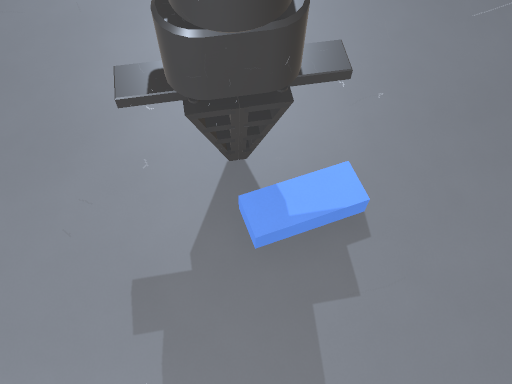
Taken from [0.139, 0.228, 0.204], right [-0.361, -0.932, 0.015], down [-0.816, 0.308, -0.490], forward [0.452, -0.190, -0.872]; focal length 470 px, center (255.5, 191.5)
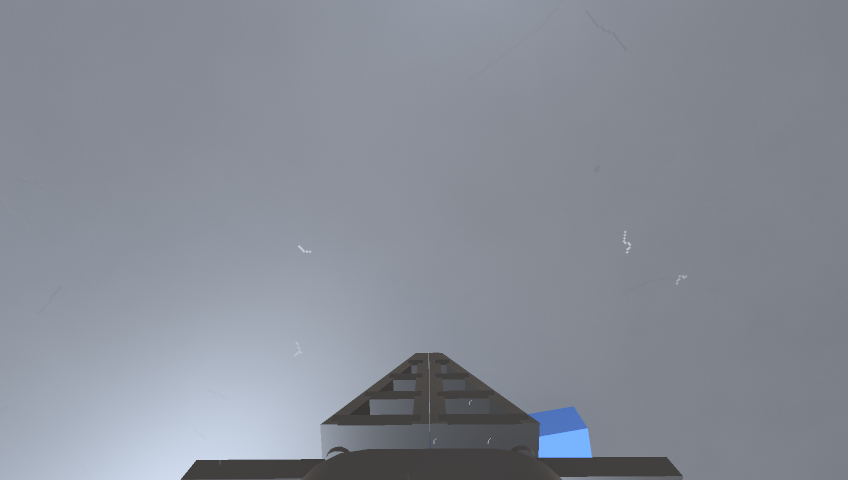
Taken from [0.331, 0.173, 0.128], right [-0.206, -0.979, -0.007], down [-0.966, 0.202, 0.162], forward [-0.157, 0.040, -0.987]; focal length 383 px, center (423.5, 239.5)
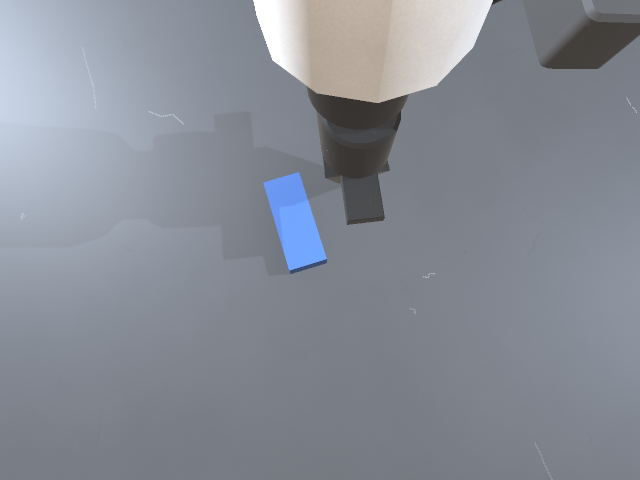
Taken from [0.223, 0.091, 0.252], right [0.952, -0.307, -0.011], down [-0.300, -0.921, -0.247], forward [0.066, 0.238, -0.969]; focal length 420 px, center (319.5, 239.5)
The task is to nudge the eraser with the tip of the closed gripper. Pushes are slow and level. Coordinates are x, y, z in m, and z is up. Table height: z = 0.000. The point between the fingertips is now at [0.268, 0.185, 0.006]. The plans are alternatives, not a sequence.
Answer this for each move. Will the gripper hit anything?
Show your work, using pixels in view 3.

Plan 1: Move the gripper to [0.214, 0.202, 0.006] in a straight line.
Path of the gripper's tip: [346, 175] to [256, 176]
Height above the table: 0.006 m to 0.006 m
After 0.022 m, a finger hits the eraser at [301, 181].
Answer: Yes

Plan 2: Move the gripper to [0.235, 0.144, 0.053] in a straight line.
Path of the gripper's tip: [346, 175] to [314, 232]
Height above the table: 0.006 m to 0.053 m
Nothing is in the way.
Answer: No

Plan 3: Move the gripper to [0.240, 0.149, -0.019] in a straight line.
Path of the gripper's tip: [346, 175] to [322, 251]
Height above the table: 0.006 m to -0.019 m
After 0.013 m, a finger hits the table at [348, 195].
Answer: Yes

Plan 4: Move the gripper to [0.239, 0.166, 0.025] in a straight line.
Path of the gripper's tip: [346, 175] to [310, 206]
Height above the table: 0.006 m to 0.025 m
Nothing is in the way.
Answer: No

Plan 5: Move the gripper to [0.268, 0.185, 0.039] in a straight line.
Path of the gripper's tip: [346, 175] to [349, 152]
Height above the table: 0.006 m to 0.039 m
Nothing is in the way.
Answer: No
